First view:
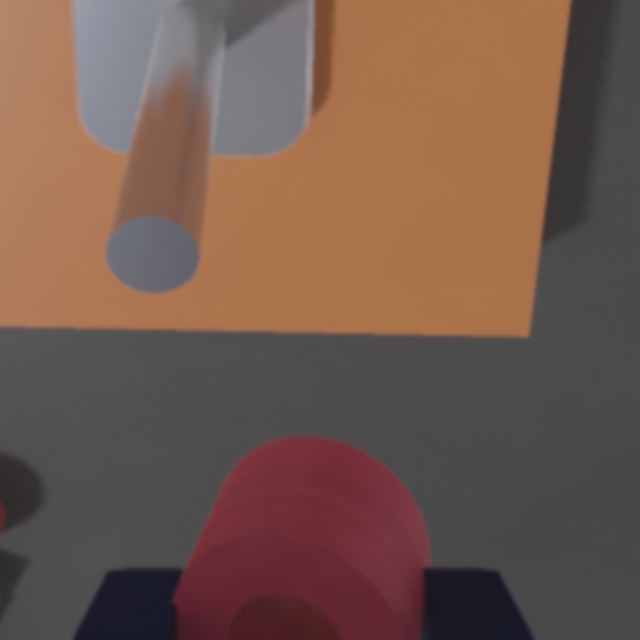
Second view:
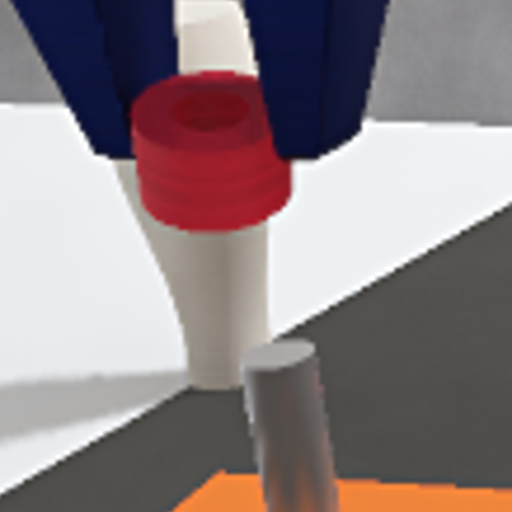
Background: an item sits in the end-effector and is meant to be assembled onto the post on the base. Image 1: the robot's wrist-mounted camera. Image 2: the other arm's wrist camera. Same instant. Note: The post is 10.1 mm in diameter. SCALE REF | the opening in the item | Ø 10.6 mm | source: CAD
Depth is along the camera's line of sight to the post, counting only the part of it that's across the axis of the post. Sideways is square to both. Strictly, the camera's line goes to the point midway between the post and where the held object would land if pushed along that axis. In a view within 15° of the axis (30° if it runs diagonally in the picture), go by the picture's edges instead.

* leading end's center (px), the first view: (321, 536)
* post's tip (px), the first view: (152, 255)
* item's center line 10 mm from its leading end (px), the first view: (298, 613)
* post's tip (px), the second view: (276, 354)
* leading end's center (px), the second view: (218, 190)
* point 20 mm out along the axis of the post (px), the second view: (253, 220)
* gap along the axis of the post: 17 mm
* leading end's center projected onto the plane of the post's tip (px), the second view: (236, 295)
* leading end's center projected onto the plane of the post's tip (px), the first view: (318, 400)
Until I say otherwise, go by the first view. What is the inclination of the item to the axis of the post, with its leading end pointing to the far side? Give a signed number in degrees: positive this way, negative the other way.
13
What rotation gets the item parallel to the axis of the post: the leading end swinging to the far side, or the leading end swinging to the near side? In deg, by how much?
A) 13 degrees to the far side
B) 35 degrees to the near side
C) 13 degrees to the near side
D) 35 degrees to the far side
C
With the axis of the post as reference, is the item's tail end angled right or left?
left
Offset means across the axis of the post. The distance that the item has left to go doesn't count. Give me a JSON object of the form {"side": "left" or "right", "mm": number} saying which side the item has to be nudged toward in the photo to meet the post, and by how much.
{"side": "left", "mm": 19}
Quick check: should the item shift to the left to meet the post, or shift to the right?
It should shift to the left.
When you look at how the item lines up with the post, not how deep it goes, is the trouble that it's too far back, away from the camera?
Yes
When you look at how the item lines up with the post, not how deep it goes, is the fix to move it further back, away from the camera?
No
